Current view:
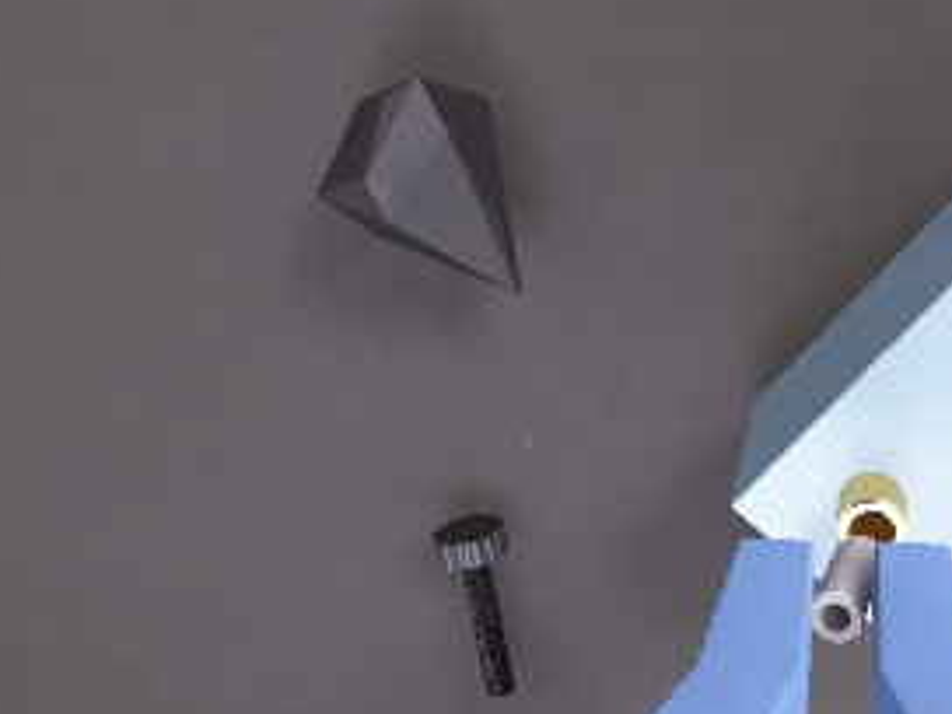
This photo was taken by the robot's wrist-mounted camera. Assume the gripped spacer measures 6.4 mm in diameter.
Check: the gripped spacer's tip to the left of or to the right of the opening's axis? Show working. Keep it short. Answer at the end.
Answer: Tip at (859, 559), opening at (871, 533)
Gap along the axis ≈ 12.4 mm
Pushed straight in, it lands at (860, 514)
Its miss has a component of 11.4 px to the left
Scale that way ≈ 7.6 px/mm
Offset = 11.4 / 7.6 = 1.5 mm
So: left
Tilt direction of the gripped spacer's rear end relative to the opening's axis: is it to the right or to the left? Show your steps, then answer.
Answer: Tip at (859, 559)
10 mm back along its center line: (843, 598)
If it were straight, that would be at (859, 600)
The difference has a component of 16.3 px to the left
At about 8.69 px/mm, that's 16.3 / 8.69 = 1.9 mm
Its rear end leans asin(1.9 / 10) = 11° that way, so its tip points to the right
So: left
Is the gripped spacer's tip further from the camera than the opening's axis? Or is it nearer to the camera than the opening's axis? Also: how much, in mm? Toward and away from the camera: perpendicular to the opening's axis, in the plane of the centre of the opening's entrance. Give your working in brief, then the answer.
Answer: Tip at (859, 559), opening at (871, 533)
Gap along the axis ≈ 12.4 mm
Pushed straight in, it lands at (860, 514)
Its miss has a component of 18.6 px nearer to the camera
Scale that way ≈ 6.89 px/mm
Offset = 18.6 / 6.89 = 2.7 mm
So: 2.7 mm nearer
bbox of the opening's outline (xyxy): [846, 510, 896, 555]
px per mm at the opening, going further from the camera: 6.9
